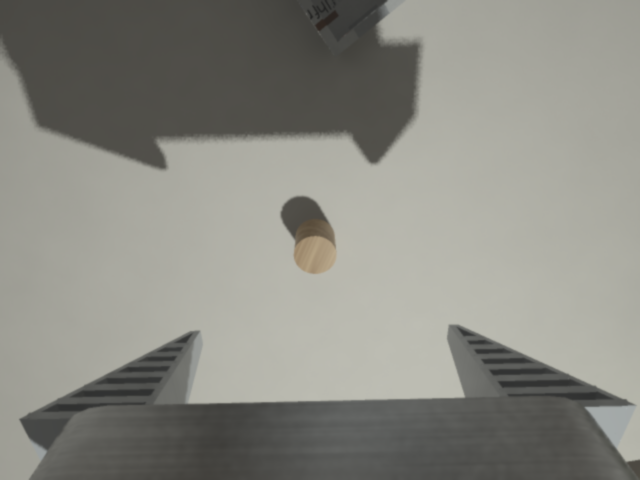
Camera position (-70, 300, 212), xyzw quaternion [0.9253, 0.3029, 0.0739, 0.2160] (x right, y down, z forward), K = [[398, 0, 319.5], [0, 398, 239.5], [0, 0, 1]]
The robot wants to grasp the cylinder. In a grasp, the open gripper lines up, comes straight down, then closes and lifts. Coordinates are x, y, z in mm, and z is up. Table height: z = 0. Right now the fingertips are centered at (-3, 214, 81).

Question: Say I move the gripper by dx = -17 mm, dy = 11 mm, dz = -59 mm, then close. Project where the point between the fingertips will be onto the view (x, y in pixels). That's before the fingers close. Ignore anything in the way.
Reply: (310, 231)

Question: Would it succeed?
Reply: No
